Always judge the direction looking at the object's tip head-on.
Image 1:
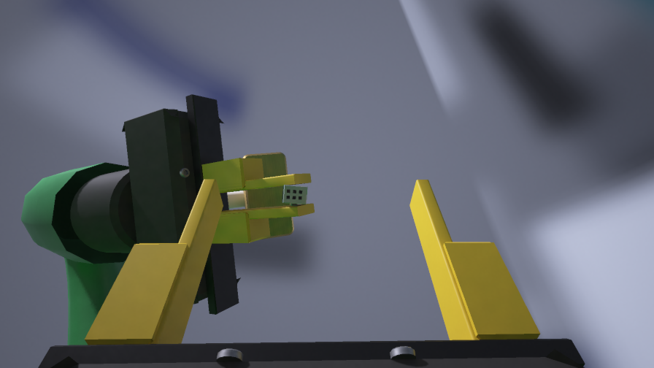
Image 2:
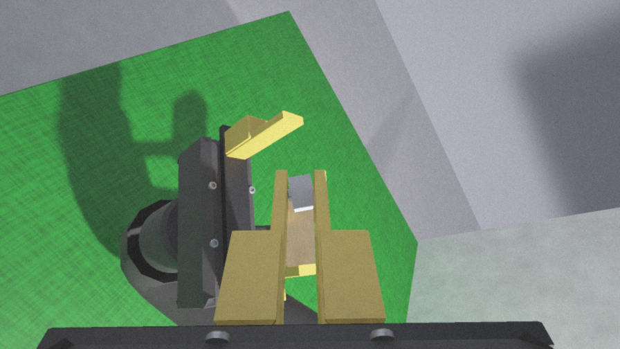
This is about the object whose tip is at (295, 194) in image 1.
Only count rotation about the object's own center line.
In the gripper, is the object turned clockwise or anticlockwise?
Clockwise
